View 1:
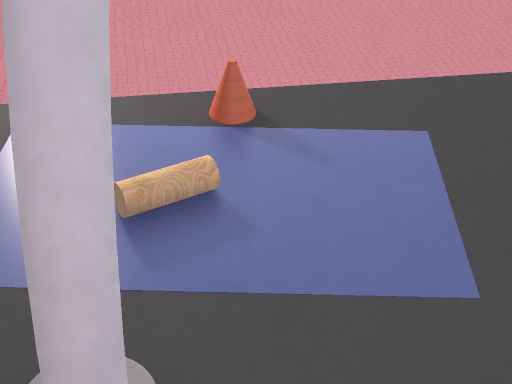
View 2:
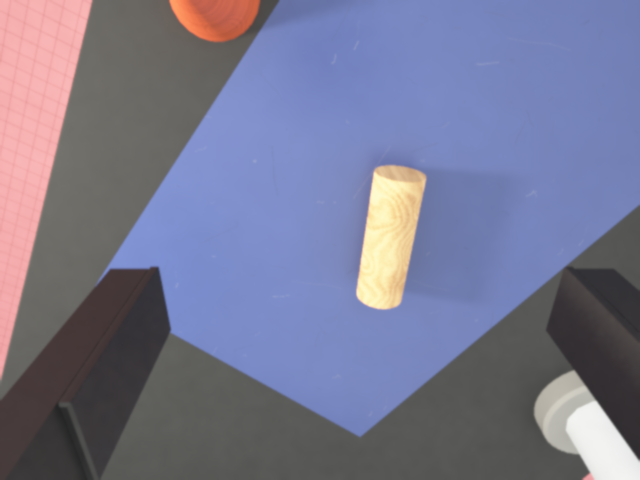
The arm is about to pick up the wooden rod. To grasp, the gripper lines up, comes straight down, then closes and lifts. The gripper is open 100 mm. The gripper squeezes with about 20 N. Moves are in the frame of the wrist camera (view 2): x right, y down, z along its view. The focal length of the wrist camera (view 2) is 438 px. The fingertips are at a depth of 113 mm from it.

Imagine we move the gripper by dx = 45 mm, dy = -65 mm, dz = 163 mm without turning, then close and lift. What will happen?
A finger catches its edge, and pushes it aside.
